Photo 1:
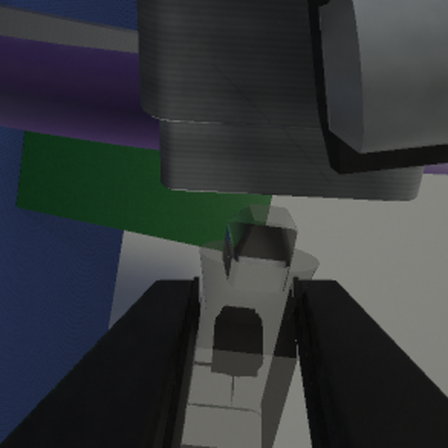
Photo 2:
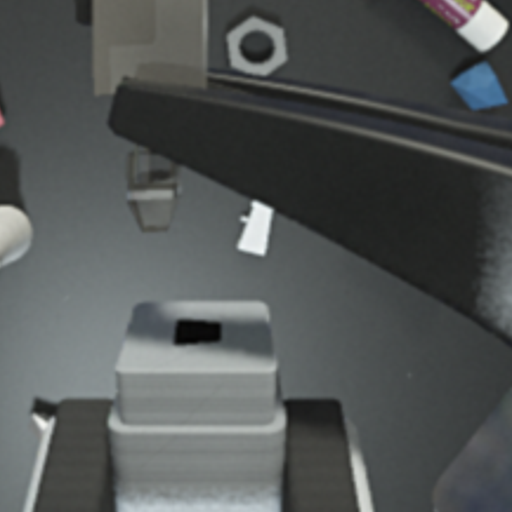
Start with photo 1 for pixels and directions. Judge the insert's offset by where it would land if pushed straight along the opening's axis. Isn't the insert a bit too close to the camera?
No

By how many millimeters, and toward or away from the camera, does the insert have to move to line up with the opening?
5.2 mm toward the camera.

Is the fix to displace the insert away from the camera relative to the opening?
No

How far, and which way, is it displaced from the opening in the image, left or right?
0.9 mm left

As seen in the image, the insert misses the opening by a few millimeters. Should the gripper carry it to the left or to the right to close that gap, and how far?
To the right, 0.9 mm

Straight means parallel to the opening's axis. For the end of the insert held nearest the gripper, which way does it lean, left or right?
left
